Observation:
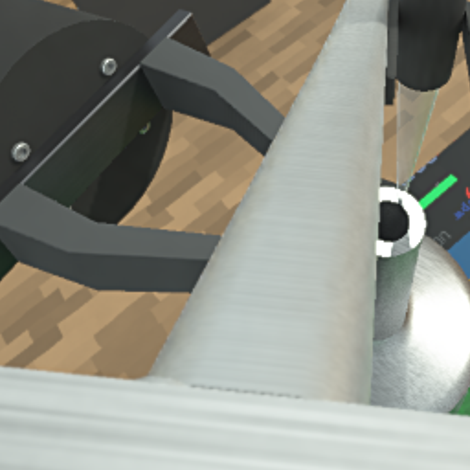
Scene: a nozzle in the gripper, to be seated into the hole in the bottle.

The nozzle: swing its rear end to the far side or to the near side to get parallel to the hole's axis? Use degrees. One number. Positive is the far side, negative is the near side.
0

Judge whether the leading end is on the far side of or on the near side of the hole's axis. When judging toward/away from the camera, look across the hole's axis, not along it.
far side
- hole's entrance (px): (387, 220)
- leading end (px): (400, 199)
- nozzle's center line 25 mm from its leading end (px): (411, 132)
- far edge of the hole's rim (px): (390, 200)
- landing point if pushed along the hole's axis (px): (400, 200)
